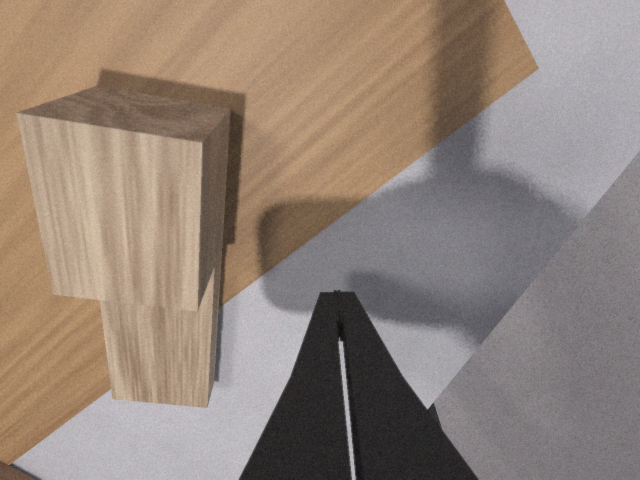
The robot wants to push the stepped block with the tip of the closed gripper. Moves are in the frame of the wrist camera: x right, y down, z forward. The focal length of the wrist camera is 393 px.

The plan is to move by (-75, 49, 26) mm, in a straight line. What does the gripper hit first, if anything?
Nothing

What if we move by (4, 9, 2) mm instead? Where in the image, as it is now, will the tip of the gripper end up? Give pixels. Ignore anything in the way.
(345, 322)

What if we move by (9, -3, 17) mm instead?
(356, 286)
